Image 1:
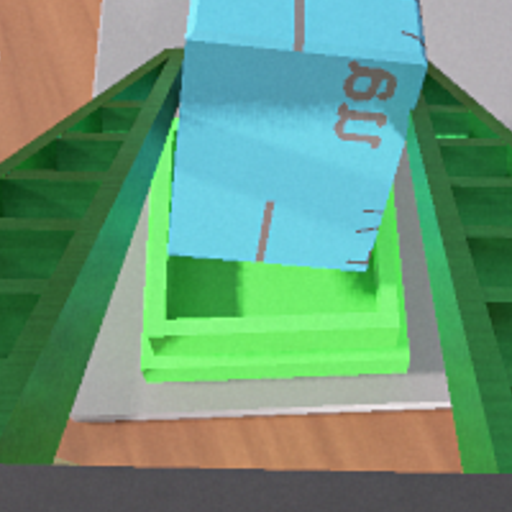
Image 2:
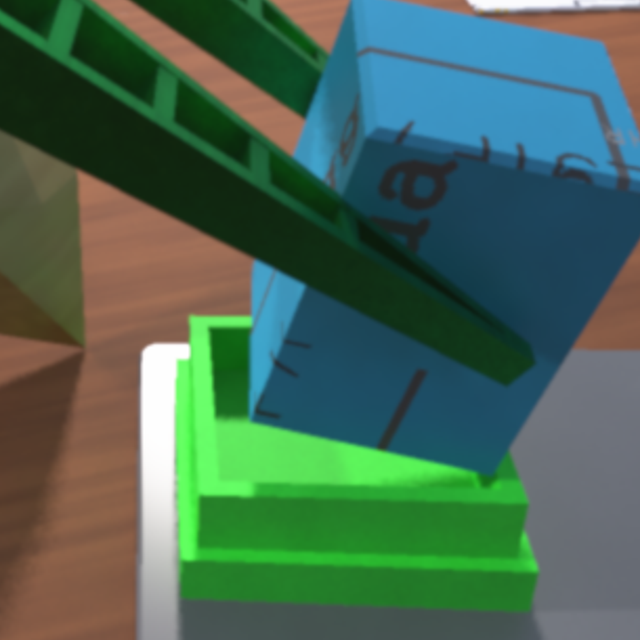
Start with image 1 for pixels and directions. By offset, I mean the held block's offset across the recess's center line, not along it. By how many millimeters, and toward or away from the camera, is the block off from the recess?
2 mm away from the camera.
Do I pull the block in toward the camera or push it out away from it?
Pull it in toward the camera, 2 mm.
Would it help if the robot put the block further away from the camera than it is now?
No
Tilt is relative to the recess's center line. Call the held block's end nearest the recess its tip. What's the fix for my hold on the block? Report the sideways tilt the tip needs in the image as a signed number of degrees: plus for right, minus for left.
9°
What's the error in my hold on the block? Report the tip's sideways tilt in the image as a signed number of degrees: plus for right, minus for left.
-9°
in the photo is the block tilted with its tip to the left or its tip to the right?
left
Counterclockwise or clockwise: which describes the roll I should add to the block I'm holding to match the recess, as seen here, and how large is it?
Counterclockwise, 3°.
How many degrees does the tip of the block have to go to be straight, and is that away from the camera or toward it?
12°, away from the camera
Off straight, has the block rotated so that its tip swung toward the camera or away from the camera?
Toward the camera
